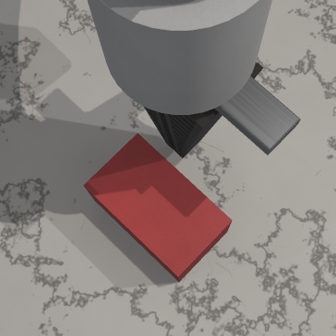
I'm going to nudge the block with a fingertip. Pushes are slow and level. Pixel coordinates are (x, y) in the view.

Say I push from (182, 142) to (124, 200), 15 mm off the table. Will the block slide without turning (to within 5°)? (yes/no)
no
